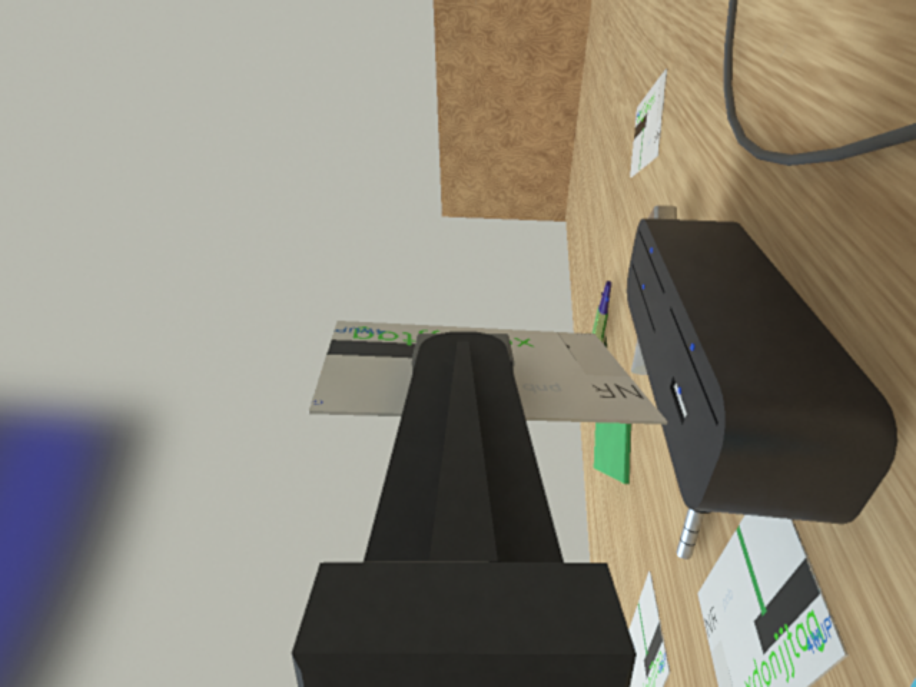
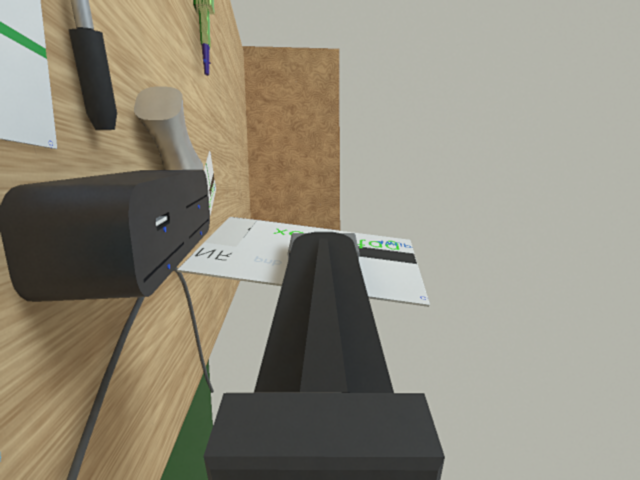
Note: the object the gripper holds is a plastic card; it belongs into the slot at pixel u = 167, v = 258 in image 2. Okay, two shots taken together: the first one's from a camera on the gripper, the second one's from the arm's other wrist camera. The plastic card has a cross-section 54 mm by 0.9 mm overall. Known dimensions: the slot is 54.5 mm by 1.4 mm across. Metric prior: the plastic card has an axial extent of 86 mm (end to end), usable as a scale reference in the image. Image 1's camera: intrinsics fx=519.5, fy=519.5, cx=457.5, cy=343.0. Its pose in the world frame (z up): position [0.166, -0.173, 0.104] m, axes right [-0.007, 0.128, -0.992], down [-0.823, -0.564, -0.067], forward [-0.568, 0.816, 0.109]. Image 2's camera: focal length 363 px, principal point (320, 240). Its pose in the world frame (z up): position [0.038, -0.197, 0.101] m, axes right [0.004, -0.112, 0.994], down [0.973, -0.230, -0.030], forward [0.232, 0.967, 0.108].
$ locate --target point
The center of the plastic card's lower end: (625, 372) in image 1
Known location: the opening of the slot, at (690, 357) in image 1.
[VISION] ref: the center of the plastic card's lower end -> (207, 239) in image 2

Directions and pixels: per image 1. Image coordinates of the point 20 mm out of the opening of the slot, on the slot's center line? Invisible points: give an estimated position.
(617, 352)

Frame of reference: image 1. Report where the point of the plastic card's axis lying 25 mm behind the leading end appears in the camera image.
(542, 368)

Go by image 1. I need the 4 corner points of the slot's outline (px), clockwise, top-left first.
(671, 307), (717, 419), (715, 424), (670, 311)

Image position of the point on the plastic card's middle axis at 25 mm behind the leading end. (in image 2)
(267, 247)

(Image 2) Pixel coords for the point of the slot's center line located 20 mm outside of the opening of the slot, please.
(217, 256)

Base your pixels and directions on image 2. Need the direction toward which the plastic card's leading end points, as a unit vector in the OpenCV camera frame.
[-0.99, -0.13, 0.06]

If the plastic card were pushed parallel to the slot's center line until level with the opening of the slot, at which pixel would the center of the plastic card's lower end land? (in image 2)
(166, 240)

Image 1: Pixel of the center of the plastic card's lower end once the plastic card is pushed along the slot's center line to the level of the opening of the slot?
(683, 376)

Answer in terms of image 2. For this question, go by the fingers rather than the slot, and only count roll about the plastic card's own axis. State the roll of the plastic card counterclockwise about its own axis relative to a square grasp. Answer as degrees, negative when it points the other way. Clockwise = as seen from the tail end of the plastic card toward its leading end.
-1

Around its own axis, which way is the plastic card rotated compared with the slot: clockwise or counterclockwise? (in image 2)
counterclockwise

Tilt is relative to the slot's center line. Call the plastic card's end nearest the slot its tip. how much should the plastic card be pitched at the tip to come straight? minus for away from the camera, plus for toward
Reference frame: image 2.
+10°

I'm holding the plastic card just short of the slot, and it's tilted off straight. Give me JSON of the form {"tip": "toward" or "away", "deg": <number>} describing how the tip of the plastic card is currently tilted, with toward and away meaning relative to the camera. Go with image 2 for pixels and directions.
{"tip": "away", "deg": 10}

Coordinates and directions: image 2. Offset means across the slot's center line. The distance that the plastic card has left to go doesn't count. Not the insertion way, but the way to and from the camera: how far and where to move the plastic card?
1 mm farther from the camera

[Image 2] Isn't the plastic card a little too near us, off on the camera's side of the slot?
Yes

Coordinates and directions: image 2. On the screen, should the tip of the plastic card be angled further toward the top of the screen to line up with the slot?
No

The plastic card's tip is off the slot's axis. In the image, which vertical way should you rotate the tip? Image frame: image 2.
Down

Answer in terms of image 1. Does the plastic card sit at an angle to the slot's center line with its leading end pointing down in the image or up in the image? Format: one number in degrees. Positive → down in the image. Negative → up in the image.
-1

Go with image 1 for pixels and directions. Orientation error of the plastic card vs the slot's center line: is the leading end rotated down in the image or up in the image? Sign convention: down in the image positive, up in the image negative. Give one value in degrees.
-1

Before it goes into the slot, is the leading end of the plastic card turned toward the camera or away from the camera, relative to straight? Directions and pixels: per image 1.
away

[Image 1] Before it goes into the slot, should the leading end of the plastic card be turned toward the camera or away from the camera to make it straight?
toward
